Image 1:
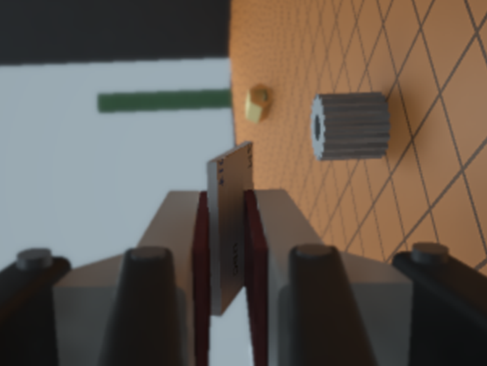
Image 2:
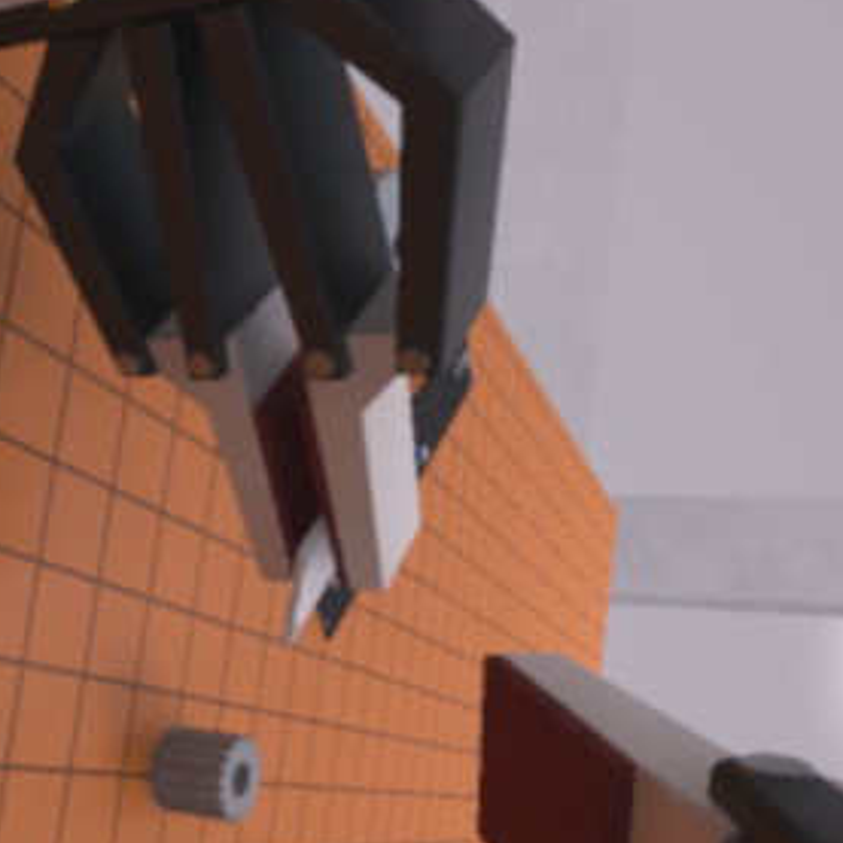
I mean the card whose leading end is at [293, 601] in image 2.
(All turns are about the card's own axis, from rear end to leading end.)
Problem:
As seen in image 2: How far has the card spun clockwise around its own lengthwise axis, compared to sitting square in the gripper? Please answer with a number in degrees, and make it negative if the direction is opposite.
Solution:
20
